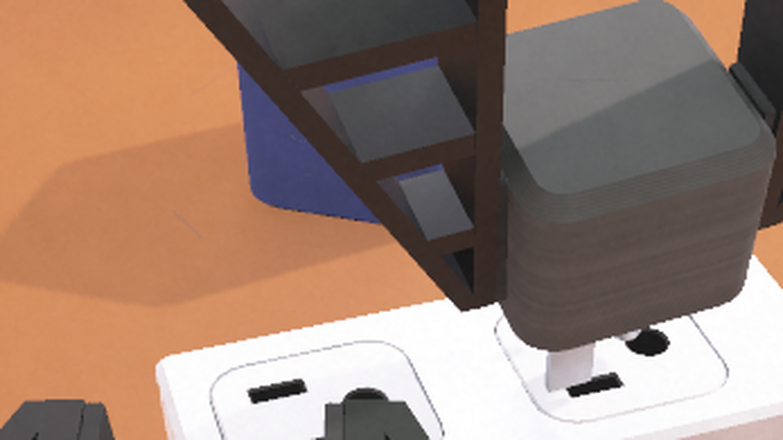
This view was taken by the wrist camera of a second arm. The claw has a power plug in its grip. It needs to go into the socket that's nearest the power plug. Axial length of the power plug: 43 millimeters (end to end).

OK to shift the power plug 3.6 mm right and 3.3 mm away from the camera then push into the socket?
No. Swing the power plug's top 10 deg away from the camera, pivoting on its lower end. Then make that move, and push it straight in.
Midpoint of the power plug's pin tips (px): (584, 341)
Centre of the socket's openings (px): (609, 349)
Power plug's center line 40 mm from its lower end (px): (607, 113)
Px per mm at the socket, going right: 7.0
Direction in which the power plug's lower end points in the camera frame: [0.04, 0.54, 0.84]
